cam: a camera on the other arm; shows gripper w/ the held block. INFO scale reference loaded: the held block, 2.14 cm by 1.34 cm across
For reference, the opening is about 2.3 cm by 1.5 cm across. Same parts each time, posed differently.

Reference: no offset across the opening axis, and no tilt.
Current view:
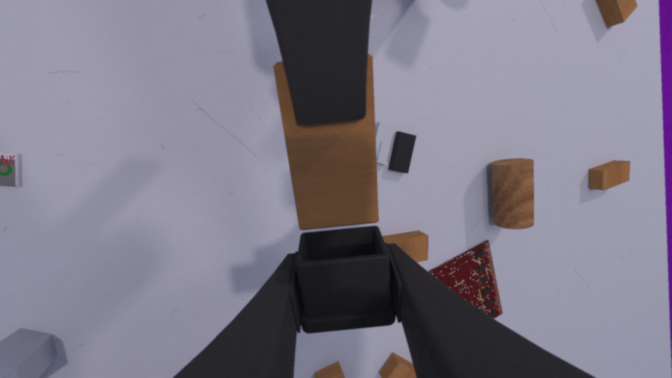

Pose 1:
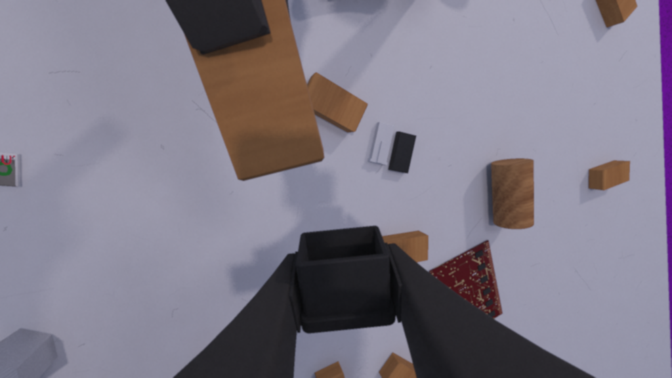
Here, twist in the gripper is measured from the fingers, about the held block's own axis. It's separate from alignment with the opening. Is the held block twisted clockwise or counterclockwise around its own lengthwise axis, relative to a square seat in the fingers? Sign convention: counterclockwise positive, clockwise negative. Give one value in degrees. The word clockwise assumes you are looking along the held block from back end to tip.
10
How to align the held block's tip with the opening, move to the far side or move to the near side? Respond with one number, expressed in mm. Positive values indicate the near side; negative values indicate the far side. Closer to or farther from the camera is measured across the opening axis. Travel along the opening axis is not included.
-0.3
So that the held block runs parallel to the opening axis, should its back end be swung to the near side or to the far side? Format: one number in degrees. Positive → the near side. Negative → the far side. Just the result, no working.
4
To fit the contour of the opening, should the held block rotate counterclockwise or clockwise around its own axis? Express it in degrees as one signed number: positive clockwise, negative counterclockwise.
2
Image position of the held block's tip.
[285, 166]

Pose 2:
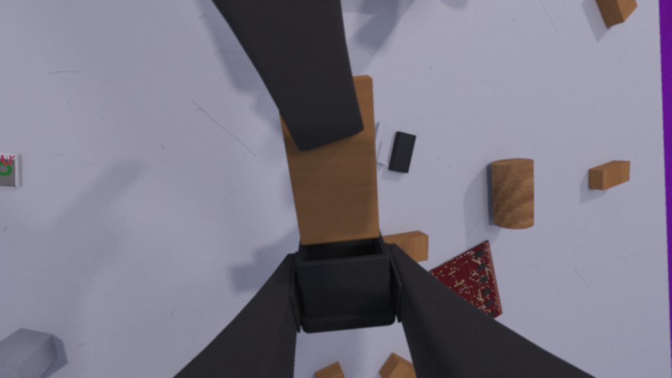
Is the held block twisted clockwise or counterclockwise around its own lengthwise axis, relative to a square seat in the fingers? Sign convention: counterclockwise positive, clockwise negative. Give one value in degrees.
0
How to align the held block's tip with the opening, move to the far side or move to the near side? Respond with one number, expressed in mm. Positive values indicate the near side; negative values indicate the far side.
-0.4
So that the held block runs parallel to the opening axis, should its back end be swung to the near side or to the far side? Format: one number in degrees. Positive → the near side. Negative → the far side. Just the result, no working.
0
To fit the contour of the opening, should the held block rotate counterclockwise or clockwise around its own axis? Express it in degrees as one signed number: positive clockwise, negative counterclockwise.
0
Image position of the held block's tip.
[339, 230]

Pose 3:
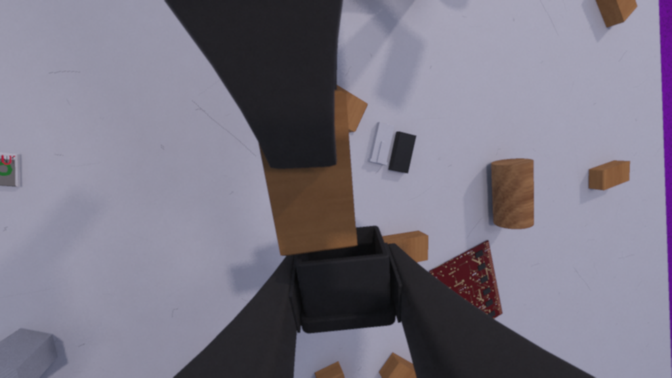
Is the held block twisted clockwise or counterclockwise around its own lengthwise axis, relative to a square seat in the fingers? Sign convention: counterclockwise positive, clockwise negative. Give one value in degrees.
9
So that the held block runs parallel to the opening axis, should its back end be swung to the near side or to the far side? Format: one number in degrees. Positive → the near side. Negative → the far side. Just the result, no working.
0
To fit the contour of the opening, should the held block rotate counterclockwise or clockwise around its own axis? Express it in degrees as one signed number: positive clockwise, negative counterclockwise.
4
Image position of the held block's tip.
[318, 240]

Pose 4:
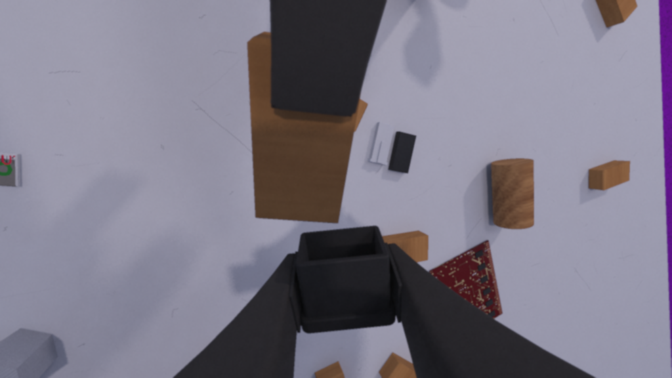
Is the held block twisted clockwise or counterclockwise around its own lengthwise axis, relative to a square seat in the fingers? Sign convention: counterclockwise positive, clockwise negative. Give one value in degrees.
-6
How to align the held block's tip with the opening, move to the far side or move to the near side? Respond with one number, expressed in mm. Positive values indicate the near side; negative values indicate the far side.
-0.2
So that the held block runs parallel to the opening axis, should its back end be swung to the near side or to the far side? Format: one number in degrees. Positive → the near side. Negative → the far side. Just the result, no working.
-14
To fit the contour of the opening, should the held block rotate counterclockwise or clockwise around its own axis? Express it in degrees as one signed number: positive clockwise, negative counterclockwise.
1
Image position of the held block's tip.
[298, 207]

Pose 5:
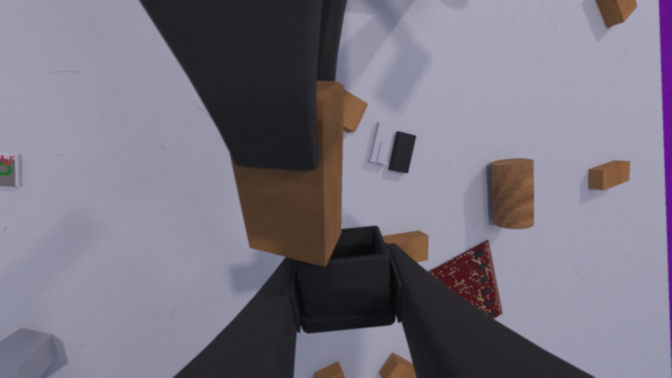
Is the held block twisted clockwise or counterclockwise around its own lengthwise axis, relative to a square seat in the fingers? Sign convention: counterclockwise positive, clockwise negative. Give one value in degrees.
-11
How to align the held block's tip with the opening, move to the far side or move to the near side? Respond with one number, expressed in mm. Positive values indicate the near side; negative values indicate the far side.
-4.4
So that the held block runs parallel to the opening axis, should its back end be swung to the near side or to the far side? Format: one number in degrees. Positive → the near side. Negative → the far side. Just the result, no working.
-10
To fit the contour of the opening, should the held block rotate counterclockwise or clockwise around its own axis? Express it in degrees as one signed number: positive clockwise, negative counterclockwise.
-20
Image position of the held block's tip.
[297, 242]

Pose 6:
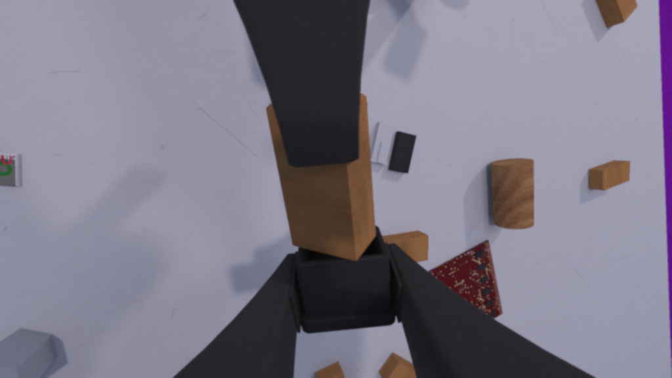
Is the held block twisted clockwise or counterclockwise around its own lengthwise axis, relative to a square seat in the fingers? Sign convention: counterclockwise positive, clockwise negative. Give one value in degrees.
-32
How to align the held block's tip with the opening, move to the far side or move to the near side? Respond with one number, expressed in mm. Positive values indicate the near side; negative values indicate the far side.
-0.1
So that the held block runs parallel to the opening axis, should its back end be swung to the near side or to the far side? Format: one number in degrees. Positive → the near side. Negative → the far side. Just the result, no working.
0
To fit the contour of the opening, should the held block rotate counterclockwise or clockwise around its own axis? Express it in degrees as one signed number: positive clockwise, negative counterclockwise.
-32
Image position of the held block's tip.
[334, 242]
